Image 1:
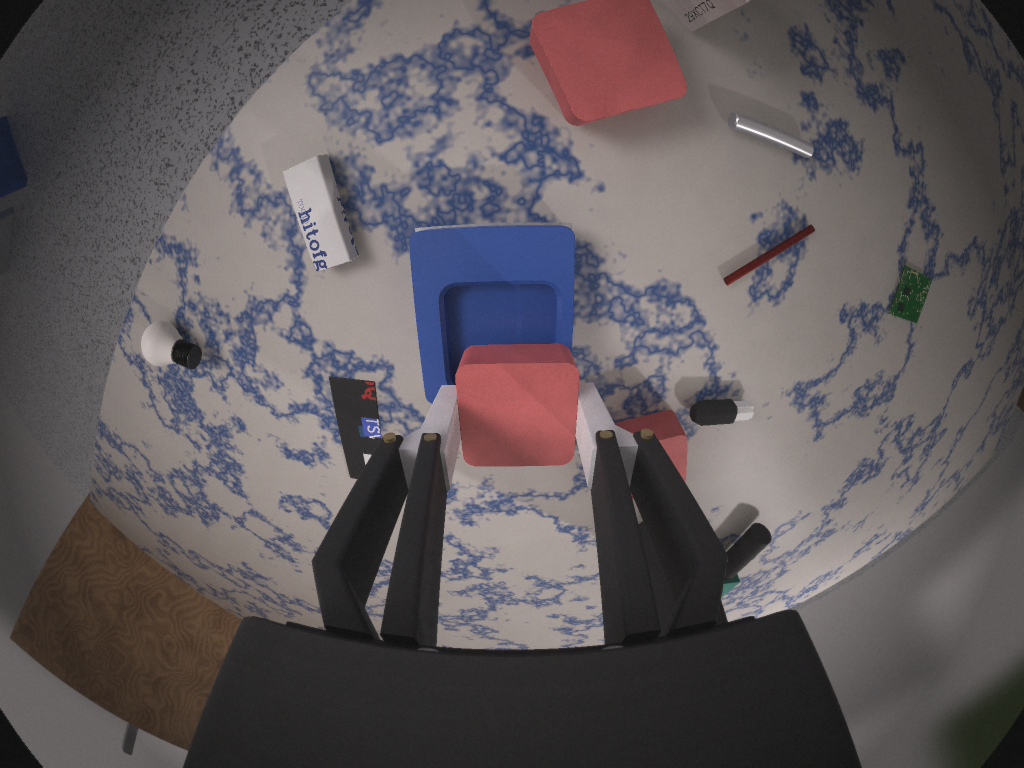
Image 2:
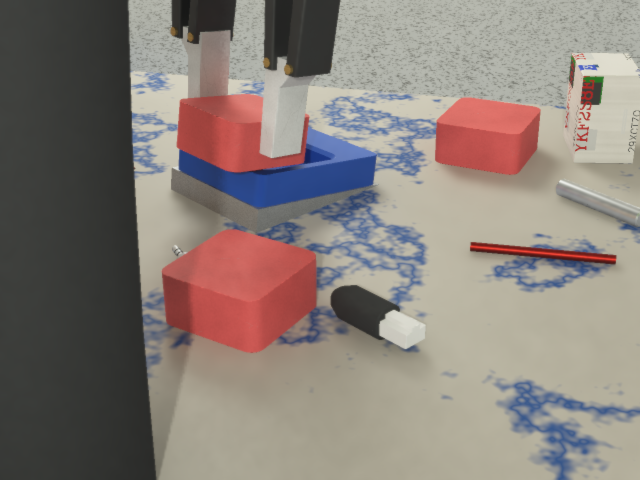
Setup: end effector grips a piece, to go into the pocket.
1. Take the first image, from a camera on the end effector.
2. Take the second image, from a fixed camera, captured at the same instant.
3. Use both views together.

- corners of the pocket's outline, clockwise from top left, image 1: (441, 287), (557, 284), (555, 389), (450, 390)
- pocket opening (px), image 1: (501, 340)
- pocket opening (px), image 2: (270, 149)
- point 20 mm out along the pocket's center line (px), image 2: (273, 113)
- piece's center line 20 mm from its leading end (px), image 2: (243, 116)
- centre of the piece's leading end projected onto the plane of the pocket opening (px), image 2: (239, 159)
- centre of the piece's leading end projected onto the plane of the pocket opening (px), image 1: (517, 391)
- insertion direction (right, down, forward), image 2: [-0.10, 0.93, 0.36]
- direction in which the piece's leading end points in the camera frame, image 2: [-0.12, 0.93, 0.34]
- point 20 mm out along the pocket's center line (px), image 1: (499, 356)
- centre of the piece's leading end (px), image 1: (517, 393)
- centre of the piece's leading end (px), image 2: (240, 154)

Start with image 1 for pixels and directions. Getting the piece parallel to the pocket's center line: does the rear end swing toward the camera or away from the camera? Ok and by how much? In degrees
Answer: away, 2 deg

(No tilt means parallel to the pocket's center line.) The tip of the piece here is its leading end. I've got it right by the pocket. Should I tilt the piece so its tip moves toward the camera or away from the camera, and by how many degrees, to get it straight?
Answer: Tip toward the camera, 2°

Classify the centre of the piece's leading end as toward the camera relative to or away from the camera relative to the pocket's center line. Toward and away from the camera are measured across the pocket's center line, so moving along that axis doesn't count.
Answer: away
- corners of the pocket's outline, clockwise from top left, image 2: (202, 142), (275, 132), (337, 157), (263, 169)
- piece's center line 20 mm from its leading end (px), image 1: (517, 413)
